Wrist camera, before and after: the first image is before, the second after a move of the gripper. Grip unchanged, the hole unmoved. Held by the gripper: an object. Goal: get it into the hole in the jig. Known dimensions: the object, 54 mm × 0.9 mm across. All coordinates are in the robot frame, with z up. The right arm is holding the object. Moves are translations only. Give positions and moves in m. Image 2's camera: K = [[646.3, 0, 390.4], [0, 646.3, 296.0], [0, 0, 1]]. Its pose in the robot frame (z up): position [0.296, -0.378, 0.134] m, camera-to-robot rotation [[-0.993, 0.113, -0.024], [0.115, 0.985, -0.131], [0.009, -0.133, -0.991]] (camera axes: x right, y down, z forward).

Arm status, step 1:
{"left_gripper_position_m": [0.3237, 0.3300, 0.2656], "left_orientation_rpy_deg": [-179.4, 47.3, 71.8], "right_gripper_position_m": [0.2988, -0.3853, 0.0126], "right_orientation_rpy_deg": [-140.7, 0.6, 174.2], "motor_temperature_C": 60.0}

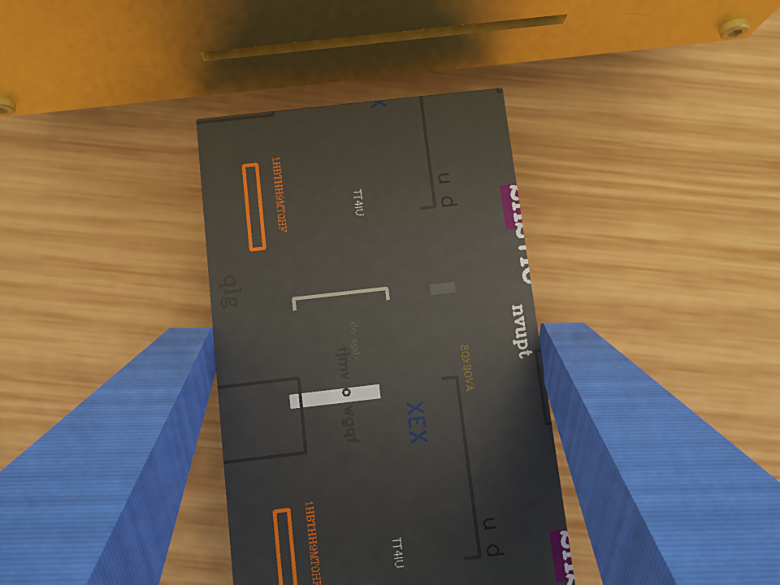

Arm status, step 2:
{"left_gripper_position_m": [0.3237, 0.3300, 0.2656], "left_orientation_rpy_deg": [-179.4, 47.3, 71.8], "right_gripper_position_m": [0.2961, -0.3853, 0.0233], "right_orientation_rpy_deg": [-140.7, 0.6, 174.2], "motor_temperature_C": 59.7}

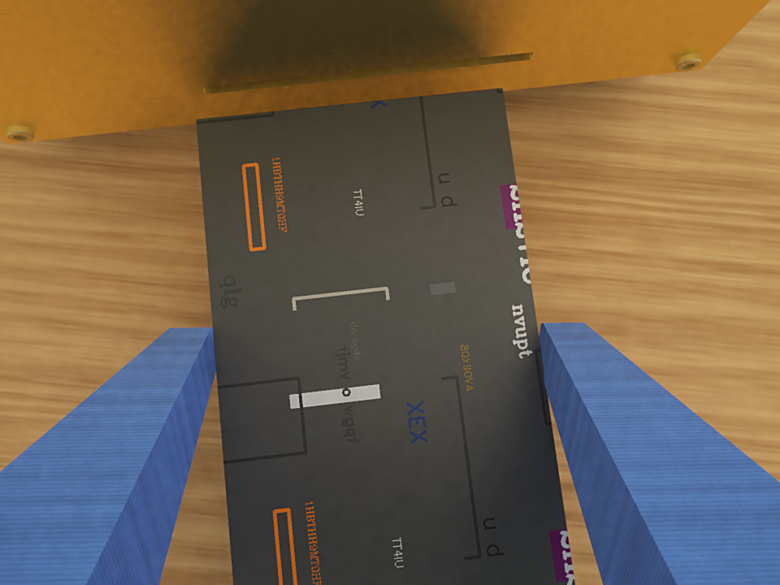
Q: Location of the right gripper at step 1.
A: [0.2988, -0.3853, 0.0126]
